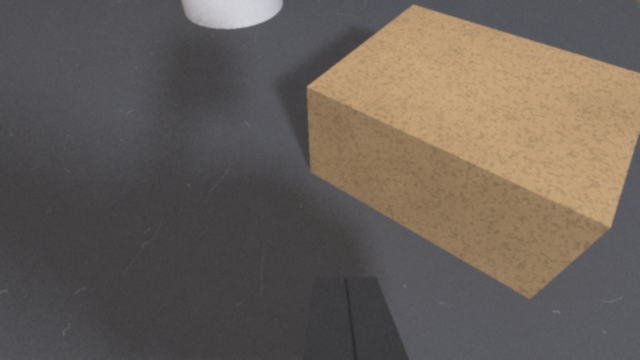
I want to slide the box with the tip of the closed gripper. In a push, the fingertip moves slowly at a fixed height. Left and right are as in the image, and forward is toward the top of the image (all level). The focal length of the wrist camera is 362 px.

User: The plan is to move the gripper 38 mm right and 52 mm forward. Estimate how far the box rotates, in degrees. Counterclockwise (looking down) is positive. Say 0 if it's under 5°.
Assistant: 0

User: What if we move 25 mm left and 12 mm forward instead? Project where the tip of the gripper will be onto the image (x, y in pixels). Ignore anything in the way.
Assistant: (270, 262)

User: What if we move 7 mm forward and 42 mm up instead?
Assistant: (351, 200)

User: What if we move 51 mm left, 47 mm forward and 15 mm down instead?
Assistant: (222, 205)
